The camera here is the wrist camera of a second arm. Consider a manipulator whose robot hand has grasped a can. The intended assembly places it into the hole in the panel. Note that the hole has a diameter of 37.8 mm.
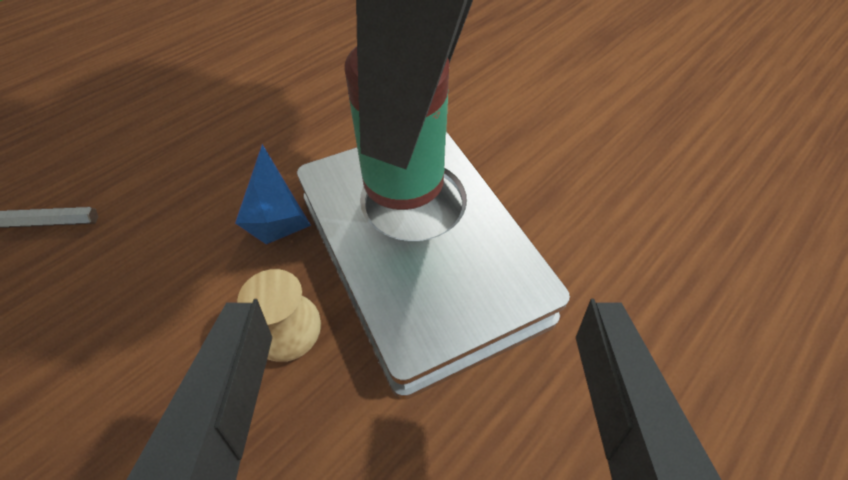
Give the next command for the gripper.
Swing the can's back end 2° away from the viewer, pivoting on its leading end. Shift the can 3.7 mm to the right. Then guide it straight in.

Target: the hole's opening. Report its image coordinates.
[413, 197]

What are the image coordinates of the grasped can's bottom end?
[403, 181]

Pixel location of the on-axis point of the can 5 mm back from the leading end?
[403, 172]

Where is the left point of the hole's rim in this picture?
[364, 198]

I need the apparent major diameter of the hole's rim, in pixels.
98 px

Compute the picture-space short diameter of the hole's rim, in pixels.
74 px

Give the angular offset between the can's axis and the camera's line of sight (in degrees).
41°

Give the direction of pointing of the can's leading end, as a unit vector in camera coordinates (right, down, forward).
[0.00, 0.56, 0.83]

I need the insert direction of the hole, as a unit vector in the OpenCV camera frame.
[-0.01, 0.59, 0.81]

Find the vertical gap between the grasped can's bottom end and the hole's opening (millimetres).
7.8 mm

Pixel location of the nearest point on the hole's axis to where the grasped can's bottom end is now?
[413, 183]

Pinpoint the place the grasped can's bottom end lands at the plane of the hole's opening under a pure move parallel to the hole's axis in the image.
[404, 195]
